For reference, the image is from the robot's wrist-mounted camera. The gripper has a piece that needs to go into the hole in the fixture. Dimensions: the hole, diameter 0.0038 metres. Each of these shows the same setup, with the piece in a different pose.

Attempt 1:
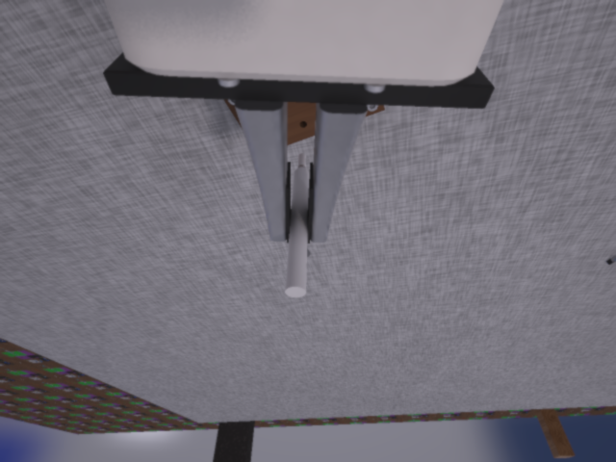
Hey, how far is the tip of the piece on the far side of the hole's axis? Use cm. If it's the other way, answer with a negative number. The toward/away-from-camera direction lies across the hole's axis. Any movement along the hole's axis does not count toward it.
0.00
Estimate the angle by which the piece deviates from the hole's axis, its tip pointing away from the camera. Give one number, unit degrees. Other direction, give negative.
0
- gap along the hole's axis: 2.86 cm

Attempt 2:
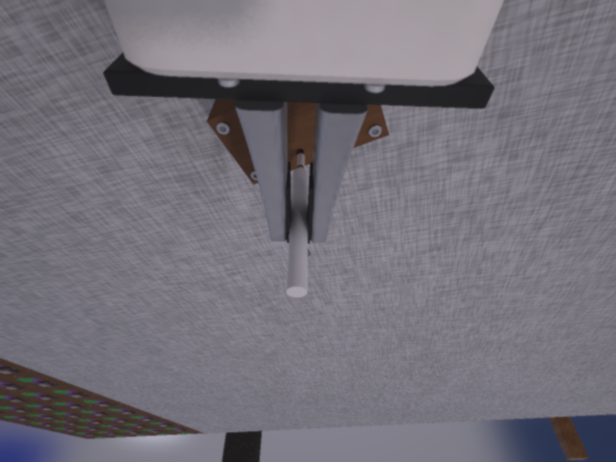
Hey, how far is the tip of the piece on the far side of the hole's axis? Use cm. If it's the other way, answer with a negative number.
-0.12
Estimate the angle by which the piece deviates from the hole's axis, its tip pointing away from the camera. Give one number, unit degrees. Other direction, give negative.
0
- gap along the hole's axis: 0.52 cm

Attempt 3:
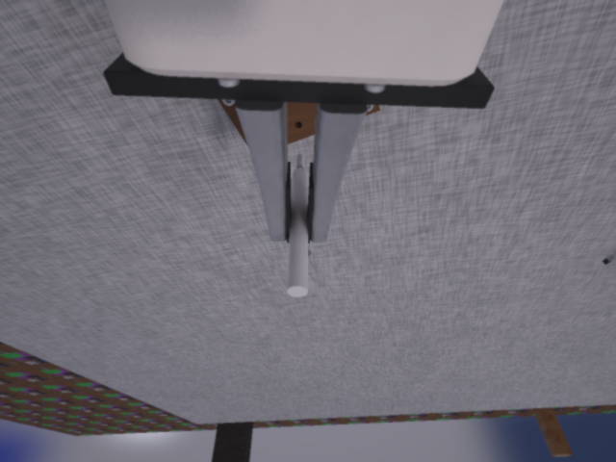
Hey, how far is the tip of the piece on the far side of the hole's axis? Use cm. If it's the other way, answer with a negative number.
0.05
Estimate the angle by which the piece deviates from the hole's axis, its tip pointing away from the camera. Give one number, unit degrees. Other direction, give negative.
0
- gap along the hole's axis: 2.75 cm

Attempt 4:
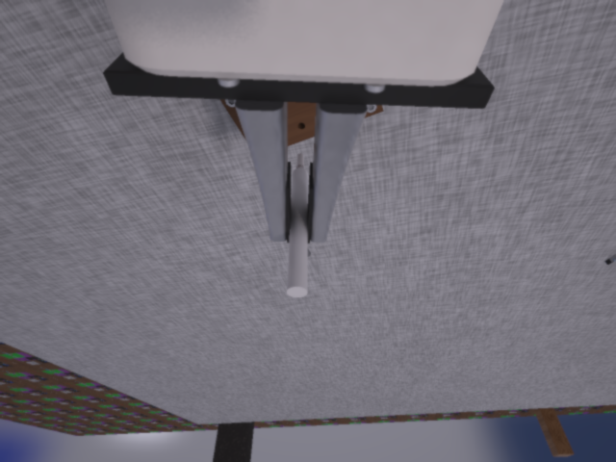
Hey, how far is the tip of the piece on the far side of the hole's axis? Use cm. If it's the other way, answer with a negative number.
0.00
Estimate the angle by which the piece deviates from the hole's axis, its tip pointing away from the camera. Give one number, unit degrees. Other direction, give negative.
0
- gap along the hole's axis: 2.69 cm

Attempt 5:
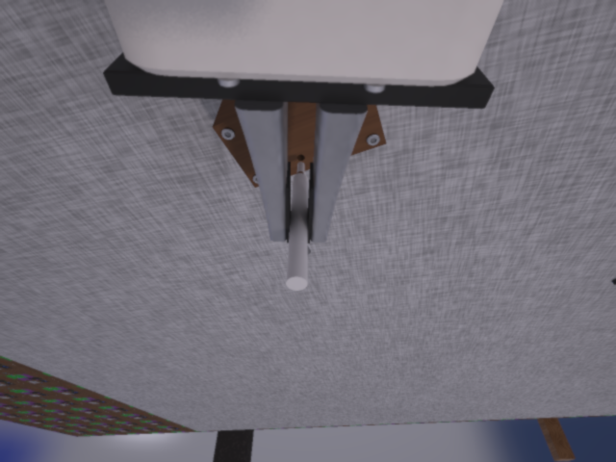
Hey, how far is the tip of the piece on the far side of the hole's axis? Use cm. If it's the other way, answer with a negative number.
-0.19
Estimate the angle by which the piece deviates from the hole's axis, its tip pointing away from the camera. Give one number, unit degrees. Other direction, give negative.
7
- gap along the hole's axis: 0.84 cm

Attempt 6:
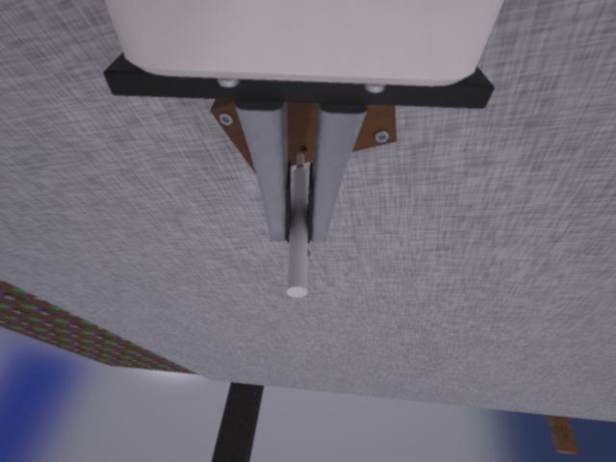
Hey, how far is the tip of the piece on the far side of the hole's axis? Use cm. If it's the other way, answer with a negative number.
0.20
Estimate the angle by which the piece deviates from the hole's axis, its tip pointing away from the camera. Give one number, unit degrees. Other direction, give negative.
7
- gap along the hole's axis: 0.32 cm

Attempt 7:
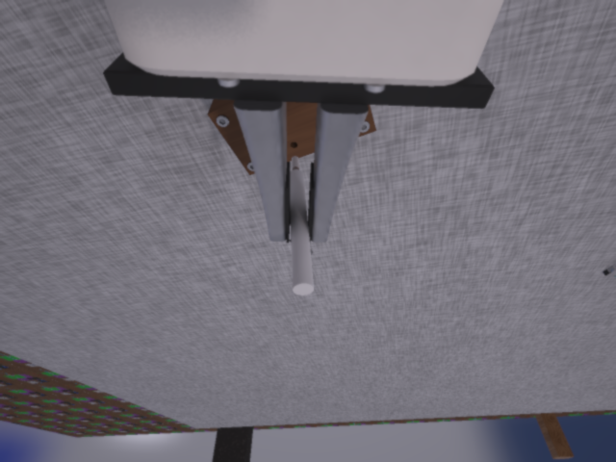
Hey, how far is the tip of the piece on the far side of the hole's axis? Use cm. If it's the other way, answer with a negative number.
-0.40
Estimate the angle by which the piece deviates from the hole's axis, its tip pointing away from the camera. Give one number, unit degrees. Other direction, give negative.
2
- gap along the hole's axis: 1.78 cm
